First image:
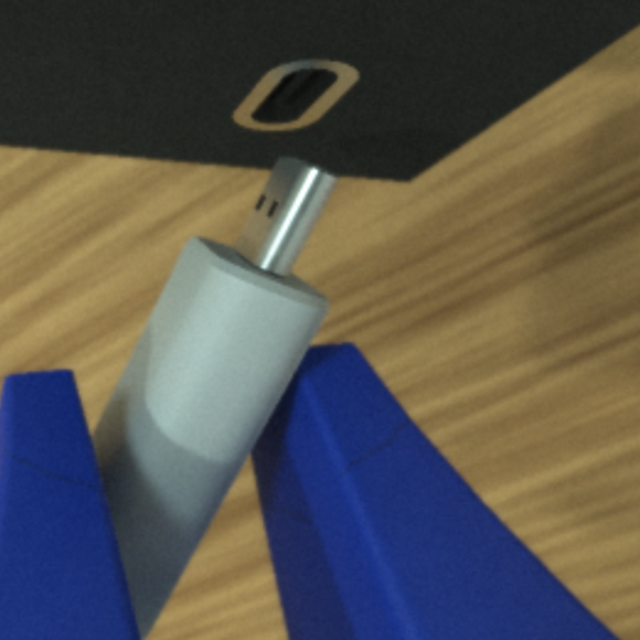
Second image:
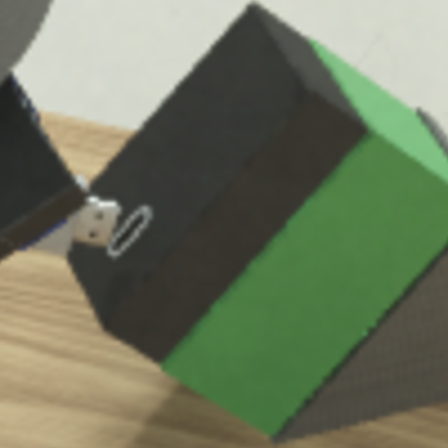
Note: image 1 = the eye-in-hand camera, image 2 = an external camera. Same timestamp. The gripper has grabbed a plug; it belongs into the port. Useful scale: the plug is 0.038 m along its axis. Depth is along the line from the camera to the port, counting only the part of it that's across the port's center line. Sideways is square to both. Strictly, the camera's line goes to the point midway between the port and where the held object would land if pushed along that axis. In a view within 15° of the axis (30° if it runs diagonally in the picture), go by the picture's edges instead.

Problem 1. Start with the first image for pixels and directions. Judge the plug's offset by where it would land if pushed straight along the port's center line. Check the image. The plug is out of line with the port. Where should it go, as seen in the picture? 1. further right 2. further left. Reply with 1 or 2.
2
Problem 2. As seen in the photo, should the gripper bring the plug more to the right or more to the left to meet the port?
It should bring it more to the left.
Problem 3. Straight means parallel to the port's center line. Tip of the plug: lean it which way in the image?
Left
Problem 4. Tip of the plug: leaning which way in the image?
Right
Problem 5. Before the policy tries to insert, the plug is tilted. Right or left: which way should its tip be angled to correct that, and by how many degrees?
Left, 22 degrees
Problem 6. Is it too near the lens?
No
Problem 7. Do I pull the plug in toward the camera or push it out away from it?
Pull it in toward the camera, 1 mm.
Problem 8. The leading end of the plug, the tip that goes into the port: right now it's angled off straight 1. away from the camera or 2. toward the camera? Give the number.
2
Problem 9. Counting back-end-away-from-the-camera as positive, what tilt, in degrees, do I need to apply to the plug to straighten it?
-19 degrees
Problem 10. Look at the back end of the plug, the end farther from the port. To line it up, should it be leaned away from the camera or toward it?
Toward it
